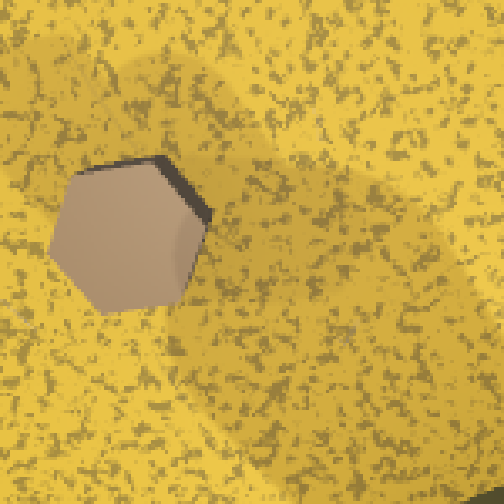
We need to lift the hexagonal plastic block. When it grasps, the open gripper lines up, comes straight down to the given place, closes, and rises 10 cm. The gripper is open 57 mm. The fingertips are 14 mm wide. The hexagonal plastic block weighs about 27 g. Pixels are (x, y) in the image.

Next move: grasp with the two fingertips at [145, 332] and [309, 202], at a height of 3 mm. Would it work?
No.
